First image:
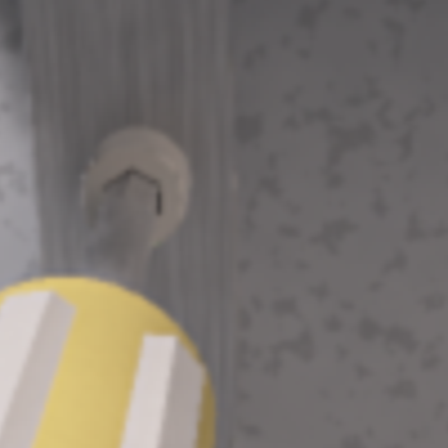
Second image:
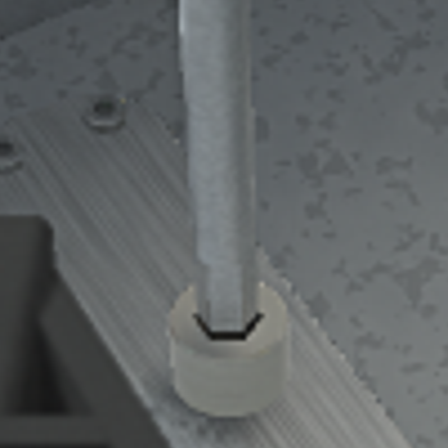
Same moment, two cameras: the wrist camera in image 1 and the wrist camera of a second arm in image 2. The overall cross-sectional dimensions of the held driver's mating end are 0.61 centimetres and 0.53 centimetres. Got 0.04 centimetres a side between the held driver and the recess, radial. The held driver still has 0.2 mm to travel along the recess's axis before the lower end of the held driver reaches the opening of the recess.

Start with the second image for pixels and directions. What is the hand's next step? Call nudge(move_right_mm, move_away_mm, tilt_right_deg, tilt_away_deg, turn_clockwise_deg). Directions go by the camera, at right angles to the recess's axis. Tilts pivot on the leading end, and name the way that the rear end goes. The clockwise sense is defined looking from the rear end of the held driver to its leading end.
nudge(0.0, -0.2, 0, 0, 0)
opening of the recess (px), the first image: x=133, y=199
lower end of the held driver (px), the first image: x=133, y=198
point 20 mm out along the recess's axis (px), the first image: x=118, y=253
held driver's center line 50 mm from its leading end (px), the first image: x=89, y=356
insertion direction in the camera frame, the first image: [0.03, -0.48, 0.88]
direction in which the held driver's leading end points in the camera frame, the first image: [0.03, -0.48, 0.88]
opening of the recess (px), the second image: x=228, y=316
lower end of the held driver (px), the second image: x=227, y=314
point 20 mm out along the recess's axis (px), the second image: x=221, y=172
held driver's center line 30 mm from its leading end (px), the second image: x=217, y=90
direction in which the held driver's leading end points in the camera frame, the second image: [0.03, 0.62, 0.78]
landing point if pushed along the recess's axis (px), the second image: x=227, y=315
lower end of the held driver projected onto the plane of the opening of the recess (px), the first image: x=133, y=197
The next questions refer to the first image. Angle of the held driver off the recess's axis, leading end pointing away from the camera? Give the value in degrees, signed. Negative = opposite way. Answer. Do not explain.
0
